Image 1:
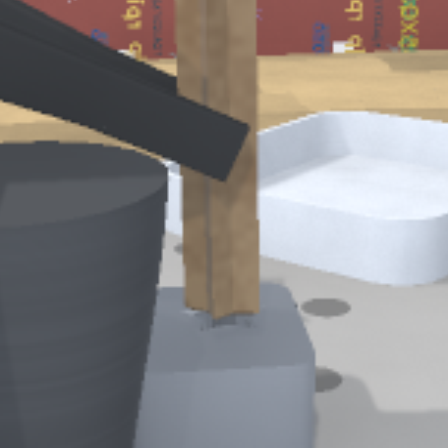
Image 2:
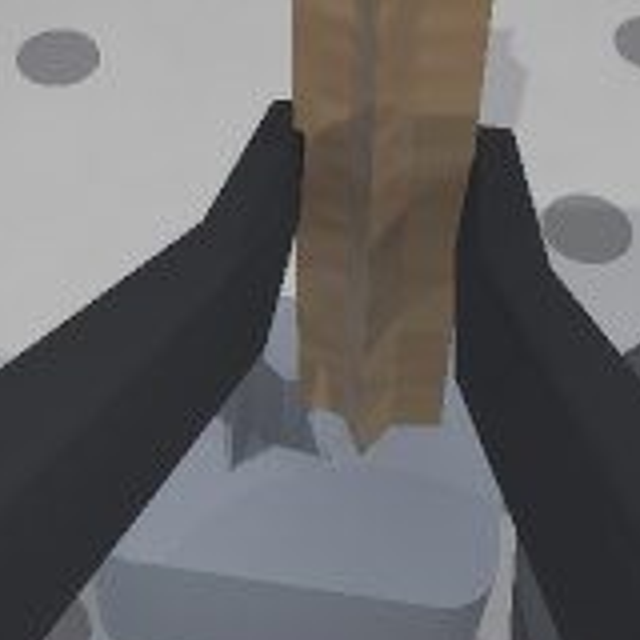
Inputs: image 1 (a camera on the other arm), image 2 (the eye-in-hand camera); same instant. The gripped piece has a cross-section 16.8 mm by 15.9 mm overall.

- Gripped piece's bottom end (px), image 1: (225, 309)
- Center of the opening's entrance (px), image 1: (225, 314)
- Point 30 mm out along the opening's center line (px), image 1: (223, 189)
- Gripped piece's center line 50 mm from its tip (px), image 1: (220, 78)
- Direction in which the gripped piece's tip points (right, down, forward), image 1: [0.02, 0.95, 0.32]
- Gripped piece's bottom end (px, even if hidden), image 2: (372, 397)
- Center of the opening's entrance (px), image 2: (267, 405)
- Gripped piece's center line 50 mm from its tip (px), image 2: (389, 88)
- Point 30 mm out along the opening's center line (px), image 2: (274, 250)
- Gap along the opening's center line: 6.5 mm
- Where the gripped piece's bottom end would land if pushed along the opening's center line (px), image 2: (368, 427)
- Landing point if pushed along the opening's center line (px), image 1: (225, 336)

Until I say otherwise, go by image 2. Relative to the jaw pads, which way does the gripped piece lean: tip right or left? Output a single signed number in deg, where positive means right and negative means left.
3

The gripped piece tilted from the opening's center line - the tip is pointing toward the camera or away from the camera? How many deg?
0°

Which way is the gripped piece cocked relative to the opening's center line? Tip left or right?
Right

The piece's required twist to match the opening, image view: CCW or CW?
CW

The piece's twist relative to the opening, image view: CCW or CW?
CCW
